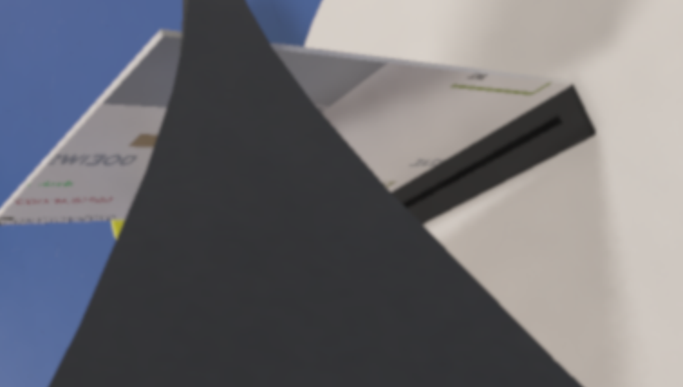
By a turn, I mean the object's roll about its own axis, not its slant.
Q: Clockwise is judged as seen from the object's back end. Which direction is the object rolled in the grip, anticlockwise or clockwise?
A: Clockwise
